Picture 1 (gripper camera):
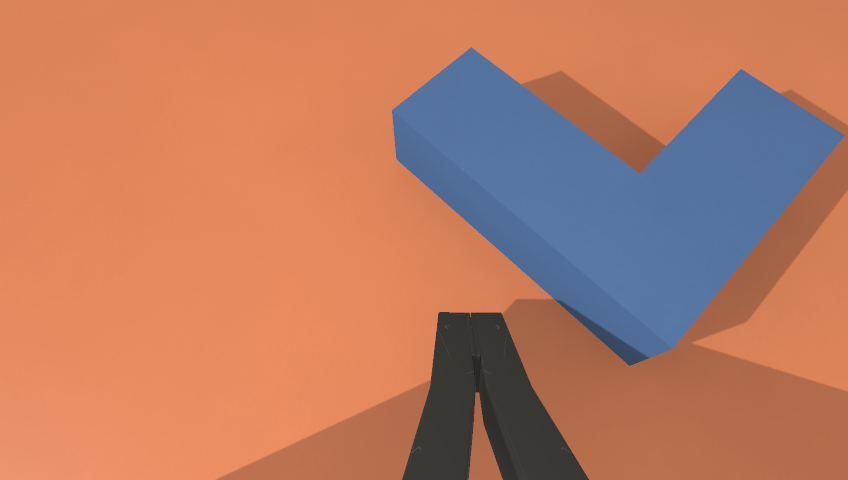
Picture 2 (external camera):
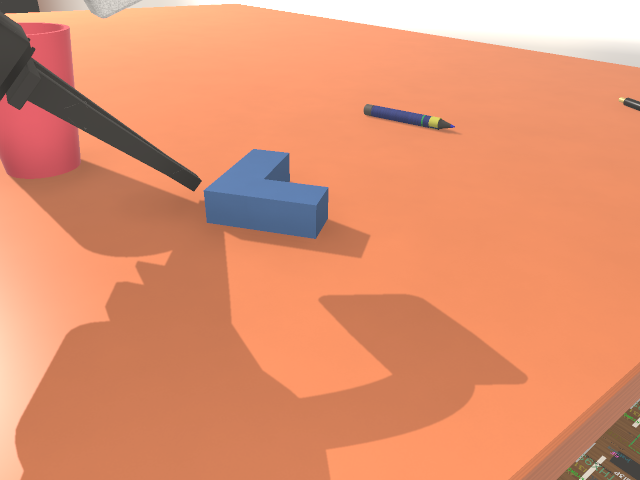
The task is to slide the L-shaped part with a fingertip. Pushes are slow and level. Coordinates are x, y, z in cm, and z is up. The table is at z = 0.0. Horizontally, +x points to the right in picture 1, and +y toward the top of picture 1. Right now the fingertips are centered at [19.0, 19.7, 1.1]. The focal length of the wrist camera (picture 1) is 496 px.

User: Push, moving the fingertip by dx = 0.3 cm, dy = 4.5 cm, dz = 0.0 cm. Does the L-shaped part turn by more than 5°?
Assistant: Yes
